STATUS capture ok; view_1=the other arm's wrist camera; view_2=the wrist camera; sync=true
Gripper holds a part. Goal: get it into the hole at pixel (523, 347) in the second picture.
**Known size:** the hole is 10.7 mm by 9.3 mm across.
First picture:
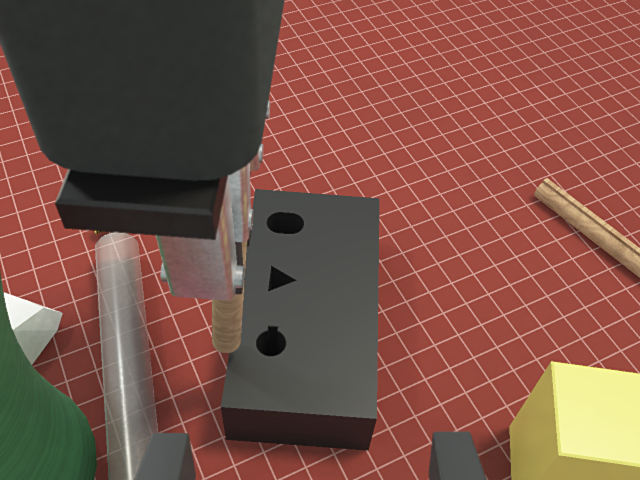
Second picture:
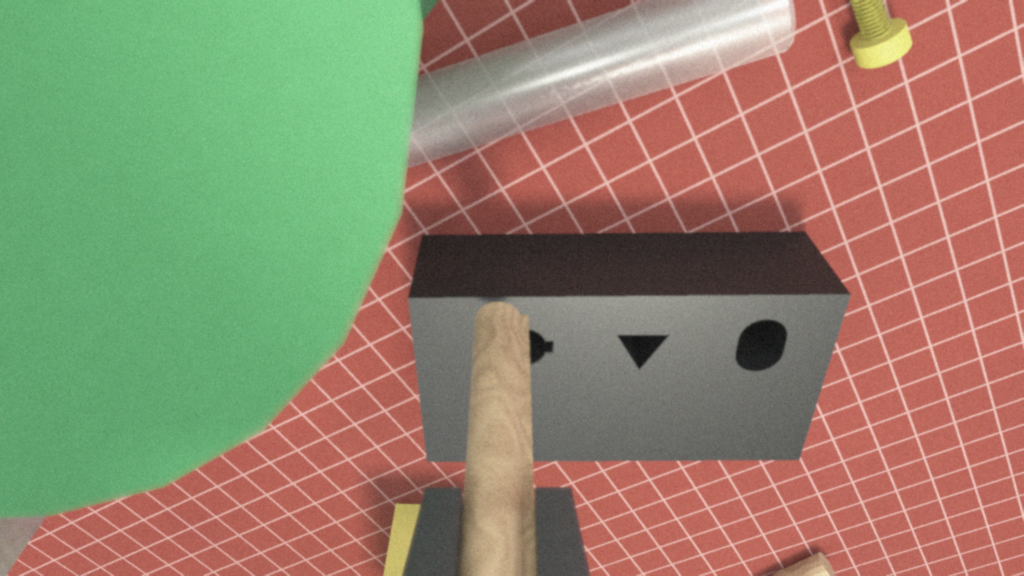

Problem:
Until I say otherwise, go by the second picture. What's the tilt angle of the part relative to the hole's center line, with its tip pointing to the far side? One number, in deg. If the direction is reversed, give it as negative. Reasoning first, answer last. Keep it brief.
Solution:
Tip at (498, 319)
30 mm back along its center line: (495, 448)
If it were straight, that would be at (494, 438)
The difference has a component of 10.6 px to the far side
At about 4.71 px/mm, that's 10.6 / 4.71 = 2.3 mm
Its tail end leans asin(2.3 / 30) = 4° that way, so its tip points to the near side
Final answer: -4
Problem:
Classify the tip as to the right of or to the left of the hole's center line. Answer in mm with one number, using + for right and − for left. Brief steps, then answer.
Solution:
Tip at (498, 319), hole at (523, 347)
Gap along the axis ≈ 7.9 mm
Pushed straight in, it lands at (498, 295)
Its miss has a component of 24.8 px left
Scale that way ≈ 4.99 px/mm
Offset = 24.8 / 4.99 = 5.0 mm
Final answer: -5.0
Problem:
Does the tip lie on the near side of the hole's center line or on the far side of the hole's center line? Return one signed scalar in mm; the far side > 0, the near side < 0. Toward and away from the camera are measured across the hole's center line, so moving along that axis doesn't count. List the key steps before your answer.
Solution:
The second picture: tip at (498, 319), hole at (523, 347)
The first picture: tip at (226, 340), hole at (271, 342)
Let g be the gap along the axis, d the offset away from the second picture's camera, and s the offset to the right in the second picture
s ≈ -5.0 mm
In the second picture it looks -5.3 mm out along the axis: 0.62 g + 0.78 d + 0.02 s = -5.3
In the first picture it looks -13.4 mm across the axis (right is positive): 0.99 d + 0.14 s = -13.4
Solving: g = 7.8 mm, d = -12.8 mm
Final answer: -12.8
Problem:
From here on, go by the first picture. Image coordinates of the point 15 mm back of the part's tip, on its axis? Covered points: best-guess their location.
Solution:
(227, 314)
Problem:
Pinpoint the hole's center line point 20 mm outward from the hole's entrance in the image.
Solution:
(270, 309)
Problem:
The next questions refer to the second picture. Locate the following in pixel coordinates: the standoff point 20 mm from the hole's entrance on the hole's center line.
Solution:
(524, 416)
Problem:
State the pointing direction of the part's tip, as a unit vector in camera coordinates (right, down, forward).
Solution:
[0.00, -0.61, 0.79]
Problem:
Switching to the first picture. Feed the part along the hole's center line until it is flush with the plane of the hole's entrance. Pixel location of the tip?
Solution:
(228, 353)
